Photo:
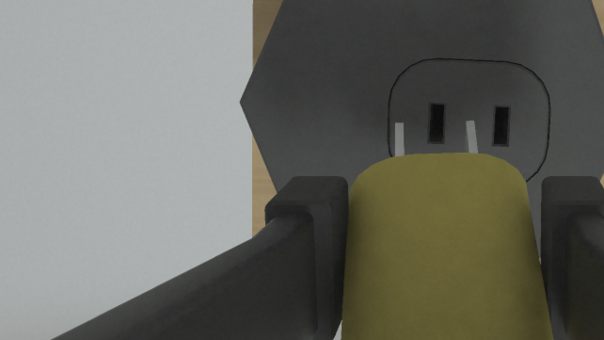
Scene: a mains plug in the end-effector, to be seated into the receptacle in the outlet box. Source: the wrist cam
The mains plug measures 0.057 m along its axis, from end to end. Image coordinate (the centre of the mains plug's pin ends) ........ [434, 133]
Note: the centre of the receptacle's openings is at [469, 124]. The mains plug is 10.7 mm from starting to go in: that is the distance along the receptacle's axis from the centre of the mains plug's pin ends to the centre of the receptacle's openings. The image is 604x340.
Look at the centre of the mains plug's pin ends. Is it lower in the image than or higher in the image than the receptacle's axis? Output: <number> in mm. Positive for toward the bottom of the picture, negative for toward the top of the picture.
-0.2
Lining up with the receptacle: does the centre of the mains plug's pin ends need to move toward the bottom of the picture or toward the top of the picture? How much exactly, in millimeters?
down, 0.2 mm
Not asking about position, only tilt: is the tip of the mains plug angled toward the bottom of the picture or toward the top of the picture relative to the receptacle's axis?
up
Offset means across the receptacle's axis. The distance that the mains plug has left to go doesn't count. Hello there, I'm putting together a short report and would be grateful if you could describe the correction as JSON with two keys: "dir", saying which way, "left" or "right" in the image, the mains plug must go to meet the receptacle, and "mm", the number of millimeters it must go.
{"dir": "right", "mm": 6.4}
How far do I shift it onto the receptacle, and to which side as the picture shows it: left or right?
6.4 mm to the right
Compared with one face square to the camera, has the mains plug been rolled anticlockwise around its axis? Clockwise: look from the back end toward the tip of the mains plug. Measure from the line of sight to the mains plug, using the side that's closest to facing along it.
no
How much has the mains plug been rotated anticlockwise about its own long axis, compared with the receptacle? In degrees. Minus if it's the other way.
+3
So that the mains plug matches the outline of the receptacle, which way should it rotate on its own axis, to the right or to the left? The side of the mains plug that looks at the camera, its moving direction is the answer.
right
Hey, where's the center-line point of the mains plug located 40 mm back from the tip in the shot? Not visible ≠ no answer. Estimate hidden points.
[446, 324]
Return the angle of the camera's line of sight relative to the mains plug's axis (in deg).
44°
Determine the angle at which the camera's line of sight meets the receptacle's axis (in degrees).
9°
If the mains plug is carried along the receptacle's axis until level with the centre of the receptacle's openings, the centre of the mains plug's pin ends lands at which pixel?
[436, 123]
